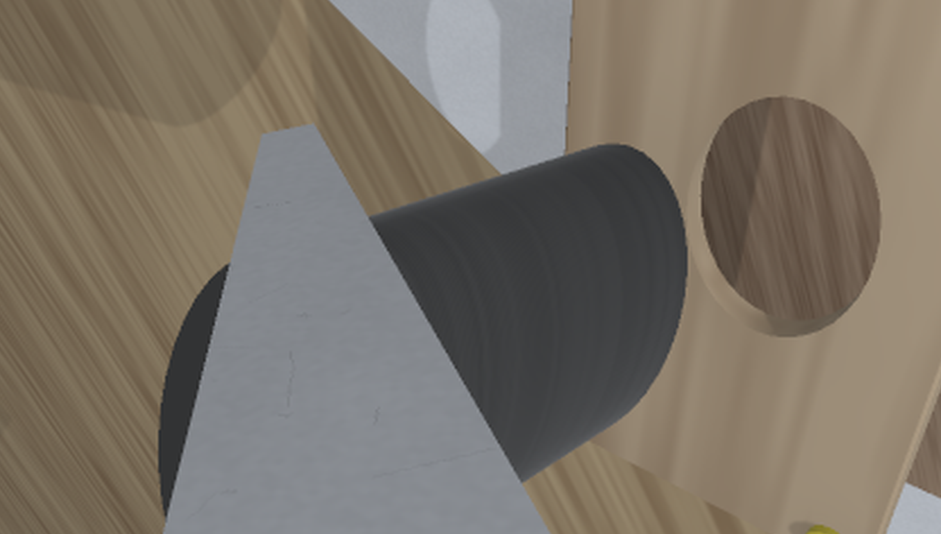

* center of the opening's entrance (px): x=777, y=225
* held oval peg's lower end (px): x=589, y=294
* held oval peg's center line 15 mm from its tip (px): x=523, y=326
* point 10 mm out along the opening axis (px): x=733, y=278
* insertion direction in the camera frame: [0.68, -0.61, 0.41]
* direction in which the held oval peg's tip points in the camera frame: [0.70, -0.22, 0.68]
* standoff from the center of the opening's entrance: 18.9 mm
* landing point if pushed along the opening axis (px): x=675, y=198
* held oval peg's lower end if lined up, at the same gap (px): x=692, y=329
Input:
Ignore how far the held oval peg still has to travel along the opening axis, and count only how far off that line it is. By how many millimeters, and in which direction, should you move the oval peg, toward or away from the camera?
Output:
5.9 mm toward the camera
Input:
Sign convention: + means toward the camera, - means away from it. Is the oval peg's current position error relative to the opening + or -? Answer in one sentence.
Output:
The error is -.
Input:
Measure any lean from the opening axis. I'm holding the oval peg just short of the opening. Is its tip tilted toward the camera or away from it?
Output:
Away from the camera.
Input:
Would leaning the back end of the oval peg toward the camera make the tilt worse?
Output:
Yes
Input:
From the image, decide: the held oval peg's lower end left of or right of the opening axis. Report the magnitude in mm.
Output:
10.5 mm left
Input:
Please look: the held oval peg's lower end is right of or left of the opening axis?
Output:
left
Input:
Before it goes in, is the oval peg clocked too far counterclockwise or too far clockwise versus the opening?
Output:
counterclockwise
